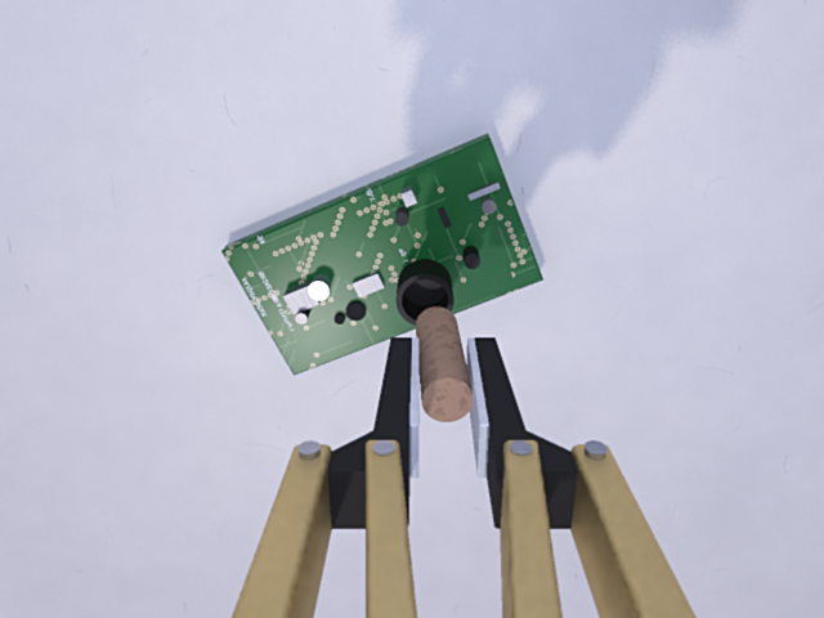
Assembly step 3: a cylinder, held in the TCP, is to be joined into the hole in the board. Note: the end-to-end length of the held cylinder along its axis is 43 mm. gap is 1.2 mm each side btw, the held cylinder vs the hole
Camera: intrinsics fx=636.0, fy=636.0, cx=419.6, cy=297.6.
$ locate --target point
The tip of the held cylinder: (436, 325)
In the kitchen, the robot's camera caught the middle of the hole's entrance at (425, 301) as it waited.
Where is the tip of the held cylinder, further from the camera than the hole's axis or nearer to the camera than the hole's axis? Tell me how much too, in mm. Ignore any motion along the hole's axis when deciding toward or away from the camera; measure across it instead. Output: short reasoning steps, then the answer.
Tip at (436, 325), hole at (425, 301)
Gap along the axis ≈ 14.2 mm
Pushed straight in, it lands at (435, 307)
Its miss has a component of 6.4 px further from the camera
Scale that way ≈ 2.71 px/mm
Offset = 6.4 / 2.71 = 2.4 mm
So: Further, 2.4 mm
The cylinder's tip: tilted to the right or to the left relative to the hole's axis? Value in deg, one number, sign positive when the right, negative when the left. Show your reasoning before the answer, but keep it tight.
Tip at (436, 325)
30 mm back along its center line: (443, 374)
If it were straight, that would be at (439, 374)
The difference has a component of 4.6 px to the right
At about 3.66 px/mm, that's 4.6 / 3.66 = 1.3 mm
Its rear end leans asin(1.3 / 30) = 2° that way, so its tip points to the left
So: -2
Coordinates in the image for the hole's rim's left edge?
(401, 302)
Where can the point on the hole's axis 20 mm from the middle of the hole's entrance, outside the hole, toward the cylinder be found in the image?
(425, 327)
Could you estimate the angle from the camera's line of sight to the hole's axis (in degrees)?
24°
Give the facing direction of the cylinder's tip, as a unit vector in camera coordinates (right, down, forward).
[-0.04, -0.40, 0.91]
